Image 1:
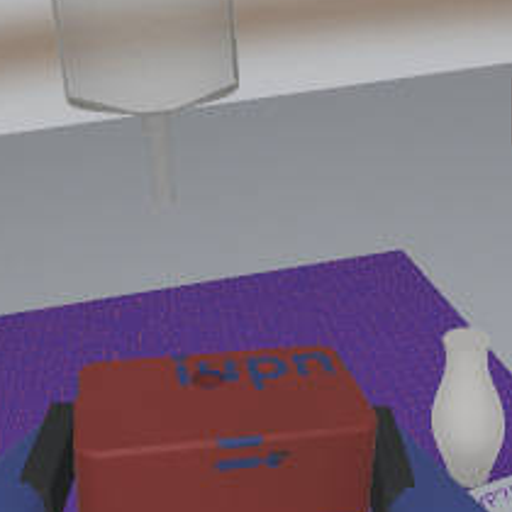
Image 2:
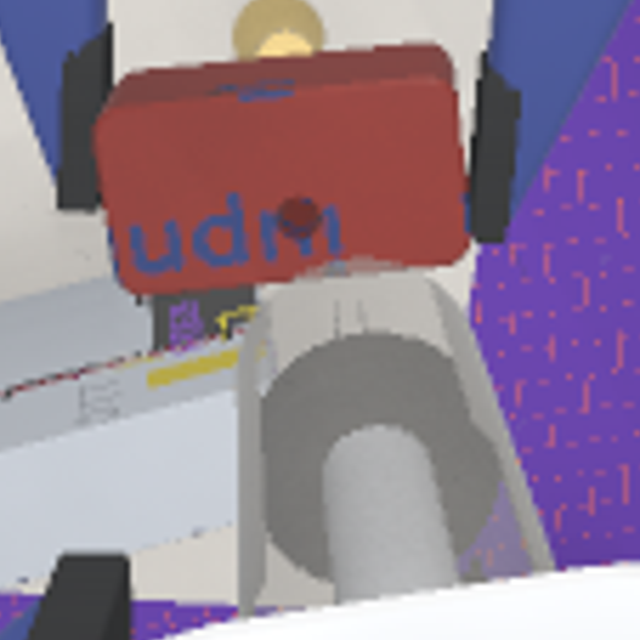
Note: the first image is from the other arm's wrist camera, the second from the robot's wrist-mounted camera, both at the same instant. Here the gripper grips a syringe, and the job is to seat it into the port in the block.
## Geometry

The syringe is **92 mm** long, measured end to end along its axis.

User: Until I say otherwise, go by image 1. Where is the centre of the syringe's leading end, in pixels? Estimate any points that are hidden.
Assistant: (165, 201)
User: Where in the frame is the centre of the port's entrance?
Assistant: (208, 378)
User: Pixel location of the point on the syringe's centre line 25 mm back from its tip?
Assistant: (145, 16)
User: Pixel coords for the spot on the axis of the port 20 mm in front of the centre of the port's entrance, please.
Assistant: (210, 256)
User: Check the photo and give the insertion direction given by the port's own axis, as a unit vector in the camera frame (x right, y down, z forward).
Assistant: [-0.03, 0.95, 0.32]
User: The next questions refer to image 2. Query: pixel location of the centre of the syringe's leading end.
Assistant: (347, 311)
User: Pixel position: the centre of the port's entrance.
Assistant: (298, 218)
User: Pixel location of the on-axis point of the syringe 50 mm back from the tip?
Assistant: (392, 564)
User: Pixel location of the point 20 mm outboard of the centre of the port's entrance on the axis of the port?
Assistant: (289, 285)
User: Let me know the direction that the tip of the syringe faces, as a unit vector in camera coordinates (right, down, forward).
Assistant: [-0.12, -0.24, 0.96]
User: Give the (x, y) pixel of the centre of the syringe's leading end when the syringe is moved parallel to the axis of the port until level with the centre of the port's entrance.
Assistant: (353, 211)
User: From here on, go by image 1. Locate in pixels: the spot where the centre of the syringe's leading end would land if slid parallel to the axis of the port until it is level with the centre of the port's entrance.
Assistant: (166, 382)
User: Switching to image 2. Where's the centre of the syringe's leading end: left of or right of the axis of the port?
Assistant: Right
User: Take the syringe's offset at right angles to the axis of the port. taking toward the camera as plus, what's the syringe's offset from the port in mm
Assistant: +1.4 mm
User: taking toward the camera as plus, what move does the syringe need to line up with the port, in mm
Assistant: -1.4 mm
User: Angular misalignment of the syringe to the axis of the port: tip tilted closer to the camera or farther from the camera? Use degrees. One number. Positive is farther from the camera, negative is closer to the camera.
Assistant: 2
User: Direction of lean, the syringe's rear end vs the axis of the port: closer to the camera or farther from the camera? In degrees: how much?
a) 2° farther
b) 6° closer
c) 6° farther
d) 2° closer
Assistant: d
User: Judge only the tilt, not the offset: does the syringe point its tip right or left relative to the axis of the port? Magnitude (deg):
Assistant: Left, 5°
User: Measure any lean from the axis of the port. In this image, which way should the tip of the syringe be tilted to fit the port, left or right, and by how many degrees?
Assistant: Right, 5 degrees
